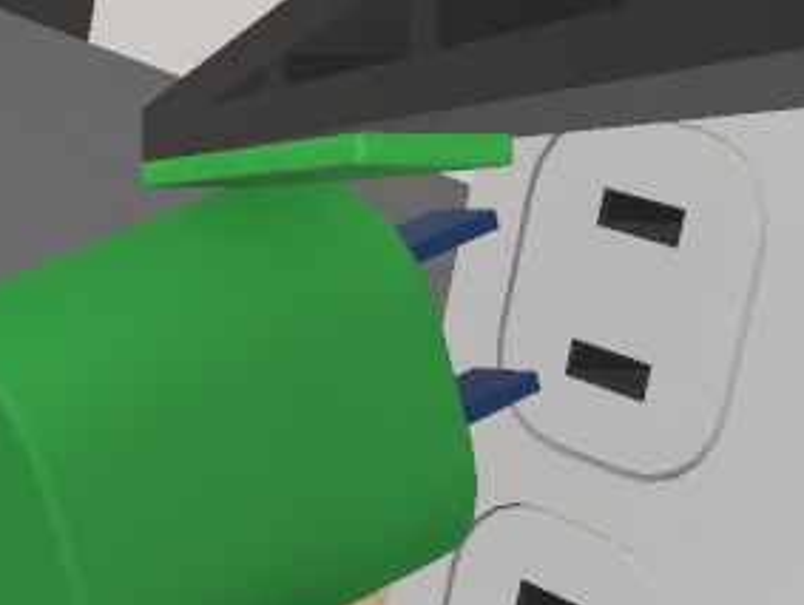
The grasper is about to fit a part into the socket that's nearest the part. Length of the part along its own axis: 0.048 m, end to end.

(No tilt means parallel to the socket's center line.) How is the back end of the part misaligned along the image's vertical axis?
Tilted down
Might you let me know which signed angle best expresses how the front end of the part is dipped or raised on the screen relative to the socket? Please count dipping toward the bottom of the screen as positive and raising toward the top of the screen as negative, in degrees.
-19°
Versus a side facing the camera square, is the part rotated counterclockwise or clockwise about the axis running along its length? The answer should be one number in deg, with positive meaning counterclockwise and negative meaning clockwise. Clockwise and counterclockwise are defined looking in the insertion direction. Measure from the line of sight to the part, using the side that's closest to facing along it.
-19
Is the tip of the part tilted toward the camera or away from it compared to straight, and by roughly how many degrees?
Toward the camera, 5°
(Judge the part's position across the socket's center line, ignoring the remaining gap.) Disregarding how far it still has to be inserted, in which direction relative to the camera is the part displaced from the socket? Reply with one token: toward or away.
toward
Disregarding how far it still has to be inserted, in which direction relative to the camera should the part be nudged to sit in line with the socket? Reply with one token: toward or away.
away
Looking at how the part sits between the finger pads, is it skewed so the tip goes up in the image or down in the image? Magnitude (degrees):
up, 19 deg
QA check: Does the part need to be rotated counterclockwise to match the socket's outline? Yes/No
No
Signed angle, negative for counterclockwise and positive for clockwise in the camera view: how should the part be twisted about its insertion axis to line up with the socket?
14°
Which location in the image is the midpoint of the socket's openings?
(623, 294)
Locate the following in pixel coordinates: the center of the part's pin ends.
(490, 297)
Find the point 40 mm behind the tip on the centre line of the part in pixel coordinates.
(64, 493)
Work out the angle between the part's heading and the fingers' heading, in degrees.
75 deg
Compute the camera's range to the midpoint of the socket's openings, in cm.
19.6 cm
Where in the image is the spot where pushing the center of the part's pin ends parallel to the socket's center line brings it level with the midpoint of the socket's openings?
(659, 295)
